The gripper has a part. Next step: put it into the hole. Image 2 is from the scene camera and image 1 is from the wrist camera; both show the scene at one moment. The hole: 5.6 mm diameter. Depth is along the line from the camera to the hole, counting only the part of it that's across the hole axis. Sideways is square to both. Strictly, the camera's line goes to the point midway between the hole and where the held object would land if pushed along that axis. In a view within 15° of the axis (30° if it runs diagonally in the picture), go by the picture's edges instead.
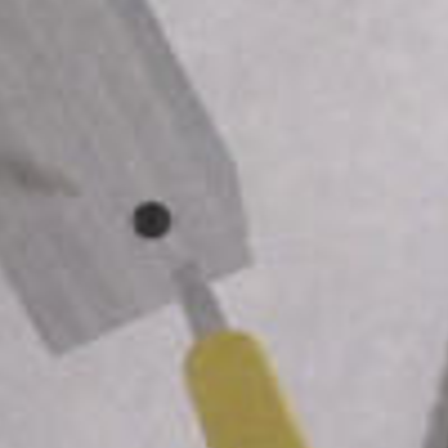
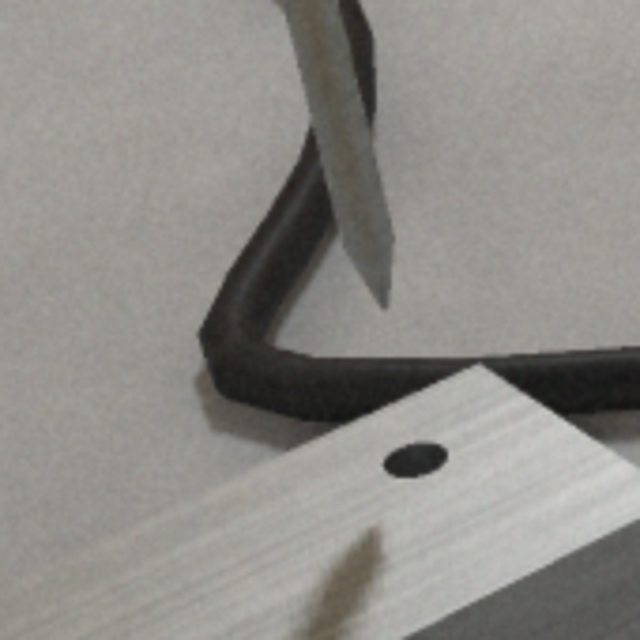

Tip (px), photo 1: (181, 258)
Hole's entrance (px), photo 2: (415, 460)

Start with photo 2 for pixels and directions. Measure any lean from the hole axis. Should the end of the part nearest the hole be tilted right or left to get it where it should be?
left

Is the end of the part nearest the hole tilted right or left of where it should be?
right

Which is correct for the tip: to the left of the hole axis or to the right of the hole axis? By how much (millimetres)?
Left, 0.3 mm
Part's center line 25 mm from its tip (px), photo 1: (211, 333)

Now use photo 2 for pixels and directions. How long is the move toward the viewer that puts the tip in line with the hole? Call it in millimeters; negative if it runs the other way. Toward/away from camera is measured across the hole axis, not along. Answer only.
+3.6

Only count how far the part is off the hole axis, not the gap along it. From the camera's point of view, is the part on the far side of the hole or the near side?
The far side

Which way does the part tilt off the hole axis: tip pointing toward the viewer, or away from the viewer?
Toward

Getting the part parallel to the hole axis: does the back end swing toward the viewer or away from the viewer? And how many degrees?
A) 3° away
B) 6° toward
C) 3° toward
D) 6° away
B
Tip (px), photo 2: (385, 308)
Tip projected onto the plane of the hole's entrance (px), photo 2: (408, 439)
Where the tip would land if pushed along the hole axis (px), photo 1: (178, 218)
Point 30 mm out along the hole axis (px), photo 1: (156, 316)
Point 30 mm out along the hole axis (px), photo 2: (363, 162)
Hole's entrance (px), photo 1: (151, 220)
